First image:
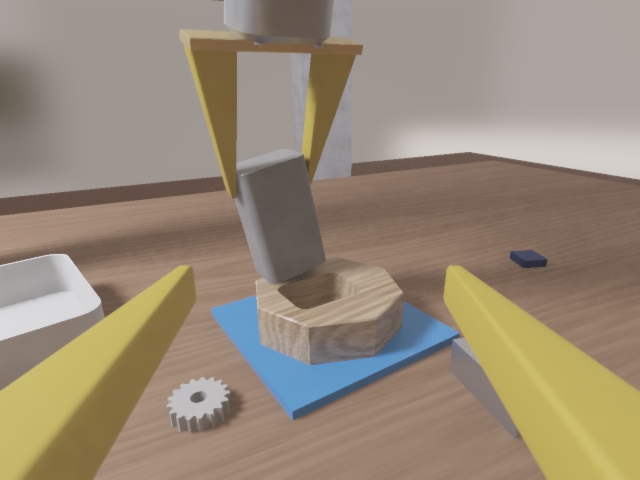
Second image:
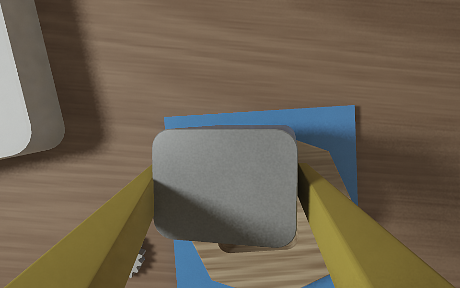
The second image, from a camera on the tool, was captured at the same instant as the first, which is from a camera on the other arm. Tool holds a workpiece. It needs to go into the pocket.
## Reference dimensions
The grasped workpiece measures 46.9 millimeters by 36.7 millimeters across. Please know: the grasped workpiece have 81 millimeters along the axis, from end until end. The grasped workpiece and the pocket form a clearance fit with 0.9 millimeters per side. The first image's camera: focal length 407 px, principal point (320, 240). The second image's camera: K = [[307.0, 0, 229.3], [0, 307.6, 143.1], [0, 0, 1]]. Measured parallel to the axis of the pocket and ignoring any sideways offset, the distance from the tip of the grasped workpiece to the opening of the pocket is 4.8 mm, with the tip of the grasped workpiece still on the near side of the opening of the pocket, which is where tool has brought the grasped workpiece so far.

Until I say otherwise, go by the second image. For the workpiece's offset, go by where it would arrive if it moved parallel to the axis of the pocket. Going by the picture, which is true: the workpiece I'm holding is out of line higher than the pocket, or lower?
higher
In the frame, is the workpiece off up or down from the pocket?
up
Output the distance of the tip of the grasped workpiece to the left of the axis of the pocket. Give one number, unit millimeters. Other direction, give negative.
+3
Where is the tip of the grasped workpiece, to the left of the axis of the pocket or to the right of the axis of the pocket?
Left
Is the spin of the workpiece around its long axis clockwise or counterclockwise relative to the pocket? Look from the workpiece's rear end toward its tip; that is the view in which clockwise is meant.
Clockwise
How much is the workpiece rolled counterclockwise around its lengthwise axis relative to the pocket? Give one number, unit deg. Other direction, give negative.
-3.6
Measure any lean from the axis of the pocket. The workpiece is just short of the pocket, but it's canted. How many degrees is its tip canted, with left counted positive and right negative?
-11.5°
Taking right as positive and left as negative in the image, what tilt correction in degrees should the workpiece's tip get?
-11.5°
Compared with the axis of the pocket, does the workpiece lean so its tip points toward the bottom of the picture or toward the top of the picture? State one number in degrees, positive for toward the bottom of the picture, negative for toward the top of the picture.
-0.3
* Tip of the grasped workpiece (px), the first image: (290, 264)
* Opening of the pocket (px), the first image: (318, 289)
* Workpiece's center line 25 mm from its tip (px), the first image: (283, 235)
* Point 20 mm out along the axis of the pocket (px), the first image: (318, 262)
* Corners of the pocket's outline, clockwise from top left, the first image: (273, 288), (332, 271), (364, 290), (302, 311)
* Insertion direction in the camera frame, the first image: [0.02, 0.94, 0.34]
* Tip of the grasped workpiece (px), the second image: (253, 157)
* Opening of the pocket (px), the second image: (257, 219)
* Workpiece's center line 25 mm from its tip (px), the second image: (246, 163)
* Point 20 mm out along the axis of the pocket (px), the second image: (260, 231)
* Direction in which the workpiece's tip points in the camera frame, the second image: [0.20, -0.08, 0.98]
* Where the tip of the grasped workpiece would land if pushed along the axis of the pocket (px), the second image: (252, 156)
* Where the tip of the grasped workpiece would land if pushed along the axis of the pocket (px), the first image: (291, 270)
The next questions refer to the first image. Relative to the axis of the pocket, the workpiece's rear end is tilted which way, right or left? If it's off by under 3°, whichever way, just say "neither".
Left
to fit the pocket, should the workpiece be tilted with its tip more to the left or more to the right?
left
